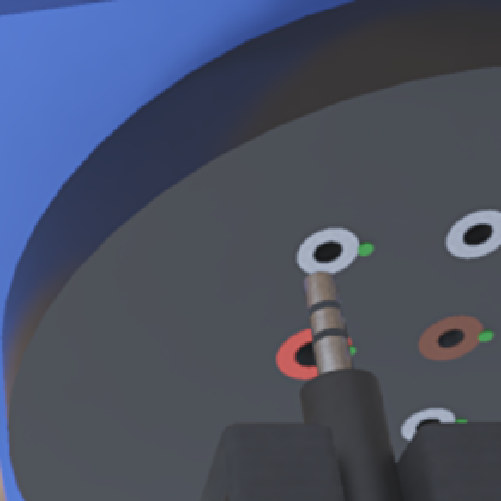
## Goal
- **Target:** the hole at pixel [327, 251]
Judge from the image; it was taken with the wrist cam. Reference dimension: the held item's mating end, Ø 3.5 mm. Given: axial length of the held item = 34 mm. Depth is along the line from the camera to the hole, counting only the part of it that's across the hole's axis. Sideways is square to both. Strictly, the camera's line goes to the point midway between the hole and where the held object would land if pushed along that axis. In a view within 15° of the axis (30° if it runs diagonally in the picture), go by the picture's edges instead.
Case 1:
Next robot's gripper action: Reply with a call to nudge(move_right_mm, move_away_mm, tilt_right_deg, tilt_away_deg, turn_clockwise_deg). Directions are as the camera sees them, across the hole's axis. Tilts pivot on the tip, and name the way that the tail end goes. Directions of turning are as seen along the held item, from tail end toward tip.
nudge(1.9, 20.8, 6, -8, 0)
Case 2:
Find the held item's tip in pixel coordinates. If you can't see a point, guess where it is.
(319, 278)
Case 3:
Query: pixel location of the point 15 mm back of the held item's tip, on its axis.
(340, 398)
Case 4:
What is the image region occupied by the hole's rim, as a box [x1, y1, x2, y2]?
[312, 240, 343, 263]
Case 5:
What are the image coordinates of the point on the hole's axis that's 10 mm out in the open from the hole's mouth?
(346, 304)
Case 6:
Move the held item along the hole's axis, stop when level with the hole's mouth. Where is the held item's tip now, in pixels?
(272, 138)
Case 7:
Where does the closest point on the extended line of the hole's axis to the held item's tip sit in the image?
(375, 390)
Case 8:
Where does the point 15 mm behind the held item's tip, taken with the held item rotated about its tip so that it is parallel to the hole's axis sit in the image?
(353, 382)
